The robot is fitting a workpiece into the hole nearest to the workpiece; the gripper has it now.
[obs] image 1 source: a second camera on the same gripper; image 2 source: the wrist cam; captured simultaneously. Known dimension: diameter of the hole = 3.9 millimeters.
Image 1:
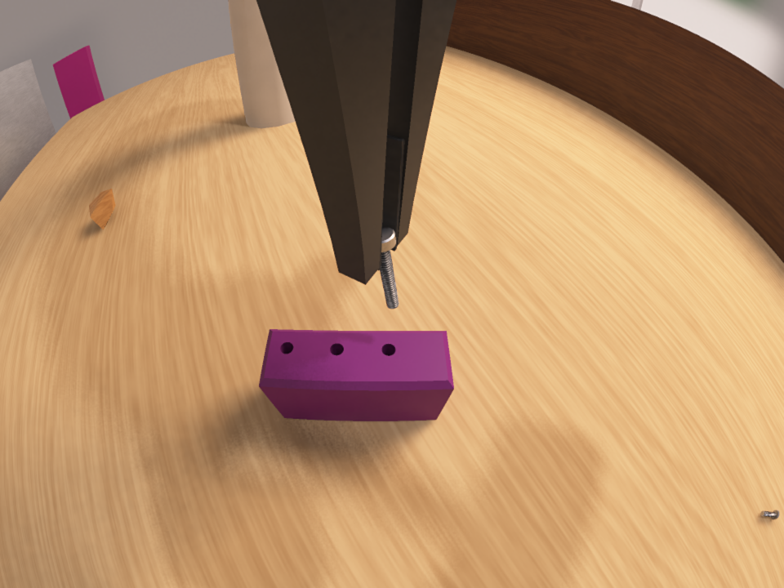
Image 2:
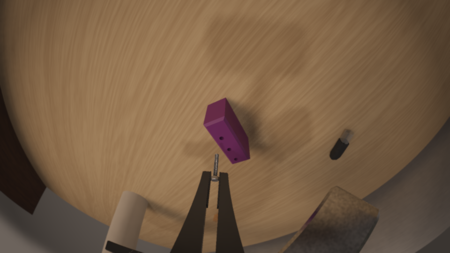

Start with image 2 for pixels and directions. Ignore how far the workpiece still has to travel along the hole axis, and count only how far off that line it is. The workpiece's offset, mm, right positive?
-2.5 mm
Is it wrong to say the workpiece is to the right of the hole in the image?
Yes
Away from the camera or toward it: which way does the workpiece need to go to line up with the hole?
toward
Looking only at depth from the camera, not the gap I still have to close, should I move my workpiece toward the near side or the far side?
Toward the near side.
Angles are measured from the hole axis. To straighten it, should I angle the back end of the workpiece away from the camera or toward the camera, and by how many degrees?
Toward the camera, 11 degrees
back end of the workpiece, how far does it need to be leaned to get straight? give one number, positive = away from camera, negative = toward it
-11°
